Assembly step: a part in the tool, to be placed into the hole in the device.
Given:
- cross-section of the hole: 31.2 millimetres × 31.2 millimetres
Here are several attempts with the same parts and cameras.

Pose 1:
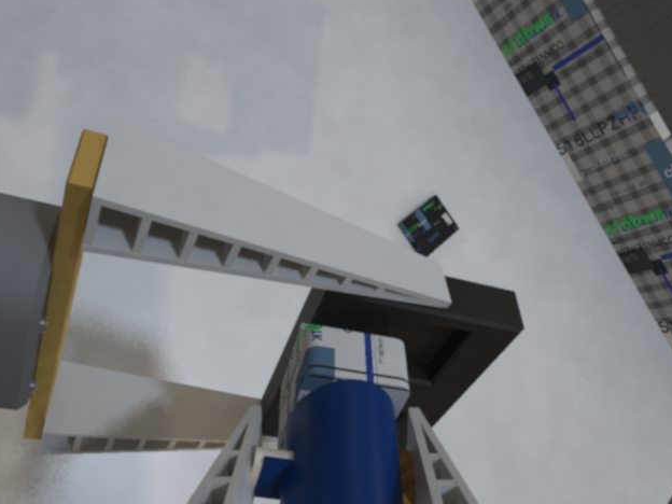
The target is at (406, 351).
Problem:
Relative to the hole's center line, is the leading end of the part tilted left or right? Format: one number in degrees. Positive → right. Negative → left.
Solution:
-1

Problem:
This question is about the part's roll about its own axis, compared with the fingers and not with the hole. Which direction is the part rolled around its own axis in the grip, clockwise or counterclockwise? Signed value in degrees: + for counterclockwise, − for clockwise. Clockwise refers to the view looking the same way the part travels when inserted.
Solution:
-14

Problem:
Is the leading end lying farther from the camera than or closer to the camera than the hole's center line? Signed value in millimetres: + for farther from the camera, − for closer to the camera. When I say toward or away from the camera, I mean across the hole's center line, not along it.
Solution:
-5.8

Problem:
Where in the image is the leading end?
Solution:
(338, 360)

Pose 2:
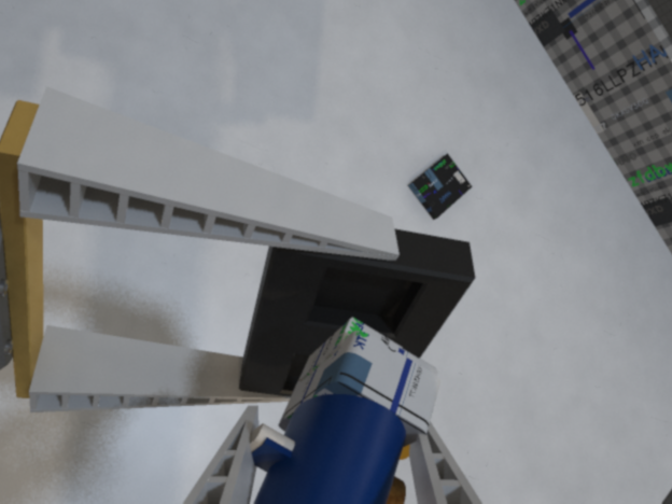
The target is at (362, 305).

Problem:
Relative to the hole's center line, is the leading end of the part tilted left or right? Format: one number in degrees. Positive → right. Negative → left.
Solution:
19

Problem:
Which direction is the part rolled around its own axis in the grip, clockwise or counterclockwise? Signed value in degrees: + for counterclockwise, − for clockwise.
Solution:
-26

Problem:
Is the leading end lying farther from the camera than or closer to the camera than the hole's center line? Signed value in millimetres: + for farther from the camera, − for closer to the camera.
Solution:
-1.0

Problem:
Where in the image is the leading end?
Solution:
(371, 359)

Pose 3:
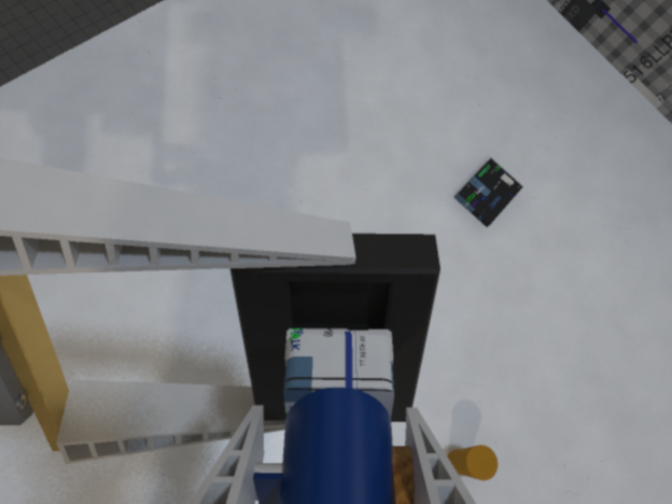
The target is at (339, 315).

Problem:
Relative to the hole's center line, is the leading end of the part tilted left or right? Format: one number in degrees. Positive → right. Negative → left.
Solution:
0

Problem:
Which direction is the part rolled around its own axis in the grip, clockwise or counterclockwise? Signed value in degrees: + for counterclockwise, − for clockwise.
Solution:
0

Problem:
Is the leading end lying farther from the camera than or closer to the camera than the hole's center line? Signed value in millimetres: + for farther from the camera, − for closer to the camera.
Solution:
0.0

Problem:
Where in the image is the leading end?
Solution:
(338, 356)
